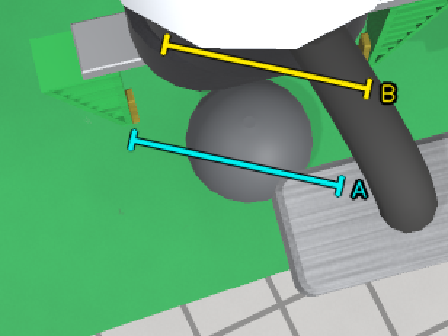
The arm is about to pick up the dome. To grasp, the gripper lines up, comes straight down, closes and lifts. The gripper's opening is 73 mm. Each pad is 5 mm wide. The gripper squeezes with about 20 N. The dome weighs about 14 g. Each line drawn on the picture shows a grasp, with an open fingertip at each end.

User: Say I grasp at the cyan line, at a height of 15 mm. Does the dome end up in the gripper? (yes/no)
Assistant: no
